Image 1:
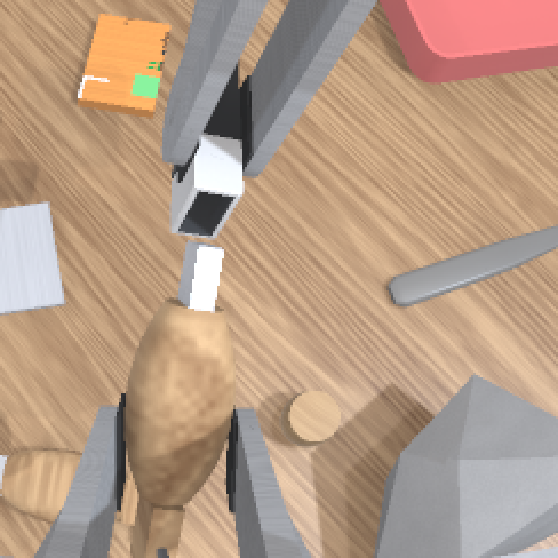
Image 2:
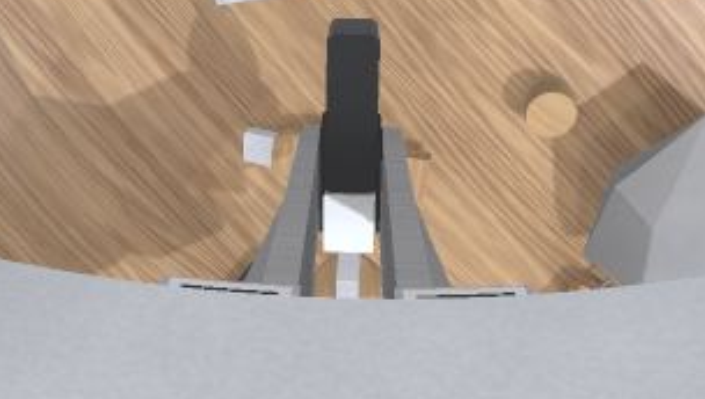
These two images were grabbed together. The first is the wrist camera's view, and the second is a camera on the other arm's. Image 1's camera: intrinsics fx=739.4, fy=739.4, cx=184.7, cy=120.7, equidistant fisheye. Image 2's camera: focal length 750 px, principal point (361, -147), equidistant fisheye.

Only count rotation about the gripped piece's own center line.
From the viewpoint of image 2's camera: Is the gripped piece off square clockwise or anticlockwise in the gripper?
Anticlockwise
